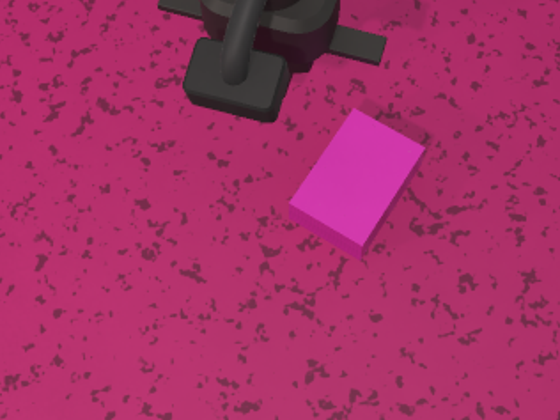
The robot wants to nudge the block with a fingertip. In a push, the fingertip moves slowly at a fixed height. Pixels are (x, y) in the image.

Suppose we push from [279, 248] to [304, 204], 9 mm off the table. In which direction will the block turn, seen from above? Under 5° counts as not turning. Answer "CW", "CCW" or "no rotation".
CW
